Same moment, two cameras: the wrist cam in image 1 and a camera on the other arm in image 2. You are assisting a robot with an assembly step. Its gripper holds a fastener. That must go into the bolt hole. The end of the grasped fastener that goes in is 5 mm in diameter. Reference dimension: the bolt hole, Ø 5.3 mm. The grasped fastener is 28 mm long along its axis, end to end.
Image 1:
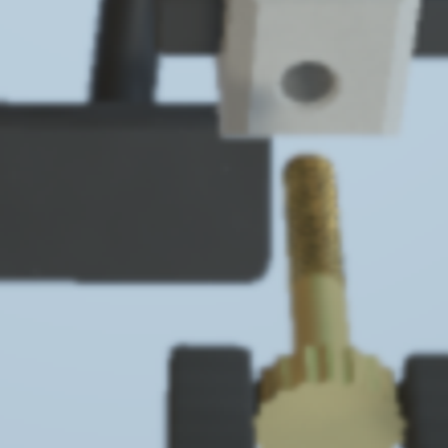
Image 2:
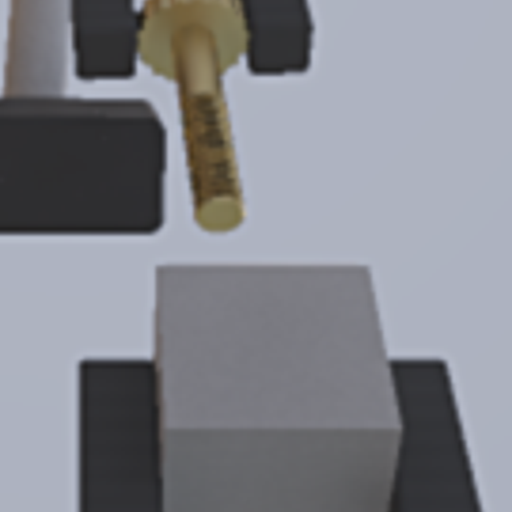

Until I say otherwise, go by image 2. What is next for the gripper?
Swing the fastener's rear end 2° right and 2° away from the camera, pivoting on its tip. Shift the fastener 0.9 mm right and 0.9 mm away from the camera. Then guide it straight in.
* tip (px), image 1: [308, 170]
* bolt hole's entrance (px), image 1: [307, 86]
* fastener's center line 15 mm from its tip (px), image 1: [318, 300]
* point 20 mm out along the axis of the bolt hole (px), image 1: [331, 240]
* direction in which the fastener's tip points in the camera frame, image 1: [0.01, -0.55, 0.84]
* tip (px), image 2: [220, 217]
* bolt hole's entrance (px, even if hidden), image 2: [240, 312]
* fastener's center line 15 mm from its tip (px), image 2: [202, 104]
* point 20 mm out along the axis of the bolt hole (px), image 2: [222, 152]
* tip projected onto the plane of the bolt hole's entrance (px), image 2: [229, 306]
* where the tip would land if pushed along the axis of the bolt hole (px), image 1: [296, 92]
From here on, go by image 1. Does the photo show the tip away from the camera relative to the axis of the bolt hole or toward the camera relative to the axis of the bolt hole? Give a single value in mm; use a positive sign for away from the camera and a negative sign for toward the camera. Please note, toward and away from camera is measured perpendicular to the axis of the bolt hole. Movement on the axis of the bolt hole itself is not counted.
0.6
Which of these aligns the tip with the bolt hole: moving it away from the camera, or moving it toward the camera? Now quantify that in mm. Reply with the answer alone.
toward, 0.6 mm
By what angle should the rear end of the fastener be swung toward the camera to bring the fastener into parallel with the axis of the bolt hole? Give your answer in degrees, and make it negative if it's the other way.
1
